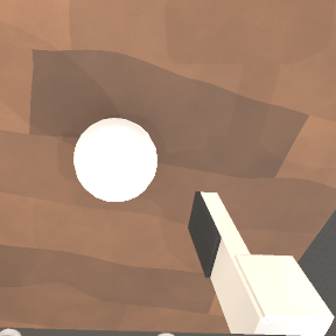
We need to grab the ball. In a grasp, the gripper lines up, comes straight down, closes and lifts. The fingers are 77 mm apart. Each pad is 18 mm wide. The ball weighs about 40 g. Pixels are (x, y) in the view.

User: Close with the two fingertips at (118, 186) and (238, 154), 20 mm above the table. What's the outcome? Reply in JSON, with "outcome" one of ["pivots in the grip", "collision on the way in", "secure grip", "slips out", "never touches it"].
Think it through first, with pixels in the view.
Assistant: Way in: a finger hits the ball at (115, 201).
Answer: {"outcome": "collision on the way in"}
